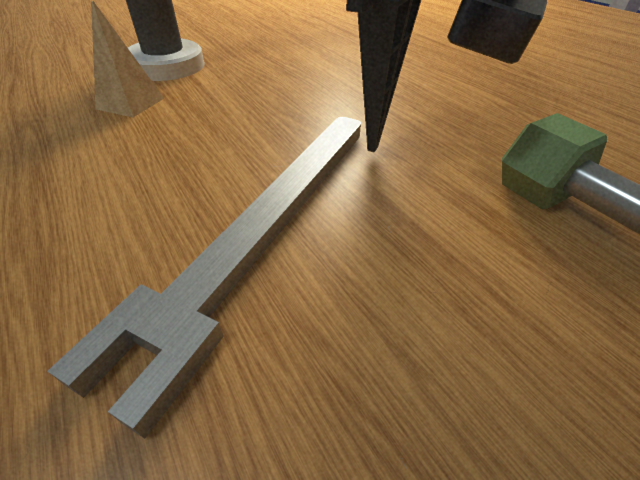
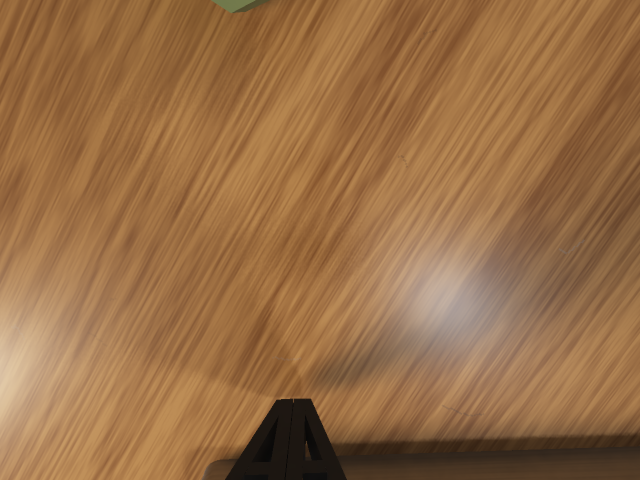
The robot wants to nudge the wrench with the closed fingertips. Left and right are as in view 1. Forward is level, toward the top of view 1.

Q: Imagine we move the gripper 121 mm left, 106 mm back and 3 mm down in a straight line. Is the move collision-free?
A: No
